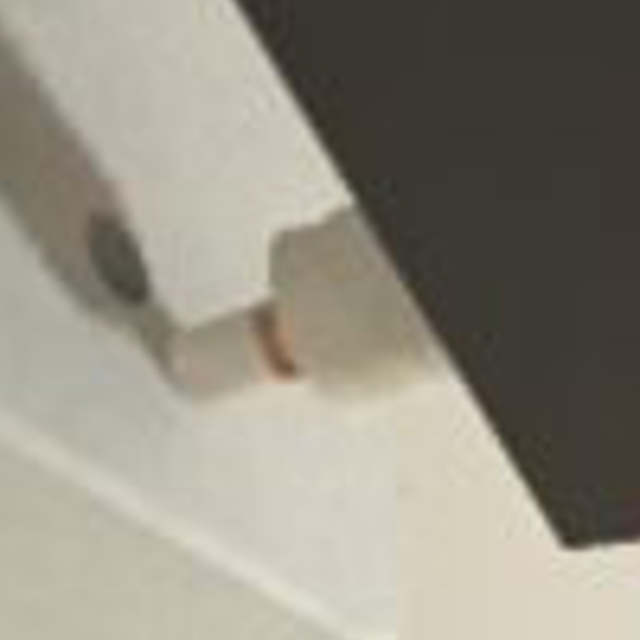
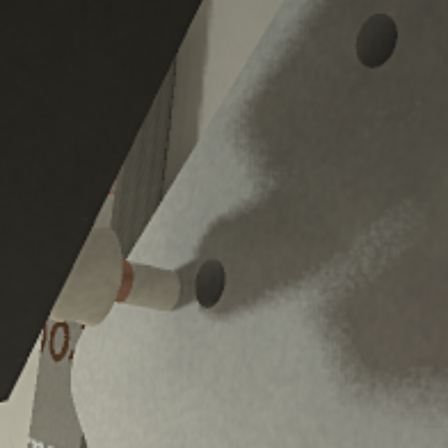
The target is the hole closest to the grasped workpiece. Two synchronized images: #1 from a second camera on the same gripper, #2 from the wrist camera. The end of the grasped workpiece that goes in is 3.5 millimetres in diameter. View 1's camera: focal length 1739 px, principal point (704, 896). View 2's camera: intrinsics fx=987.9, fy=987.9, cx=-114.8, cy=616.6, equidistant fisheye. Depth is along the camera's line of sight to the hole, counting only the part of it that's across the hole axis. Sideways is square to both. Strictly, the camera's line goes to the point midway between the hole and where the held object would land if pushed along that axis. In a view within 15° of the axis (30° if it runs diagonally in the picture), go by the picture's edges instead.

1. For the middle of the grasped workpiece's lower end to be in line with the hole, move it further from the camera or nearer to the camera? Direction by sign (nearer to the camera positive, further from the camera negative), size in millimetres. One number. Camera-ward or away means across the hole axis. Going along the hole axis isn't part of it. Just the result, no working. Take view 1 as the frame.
1.1
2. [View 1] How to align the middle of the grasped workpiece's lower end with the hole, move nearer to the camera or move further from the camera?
nearer
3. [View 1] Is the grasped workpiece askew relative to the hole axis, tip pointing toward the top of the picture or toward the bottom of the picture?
up
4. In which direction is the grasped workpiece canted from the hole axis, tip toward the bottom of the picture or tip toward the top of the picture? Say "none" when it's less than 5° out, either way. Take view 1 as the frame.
none
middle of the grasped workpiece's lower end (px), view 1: (192, 371)
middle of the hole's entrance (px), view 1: (118, 259)
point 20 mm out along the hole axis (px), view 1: (534, 76)
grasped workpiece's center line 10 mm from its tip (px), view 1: (388, 302)
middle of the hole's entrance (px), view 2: (209, 283)
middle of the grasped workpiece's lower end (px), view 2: (169, 291)
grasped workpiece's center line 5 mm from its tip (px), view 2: (116, 280)
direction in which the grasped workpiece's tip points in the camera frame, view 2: [0.96, 0.03, 0.28]
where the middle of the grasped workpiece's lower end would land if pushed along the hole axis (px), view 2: (171, 291)
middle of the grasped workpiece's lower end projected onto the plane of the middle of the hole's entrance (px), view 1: (188, 373)
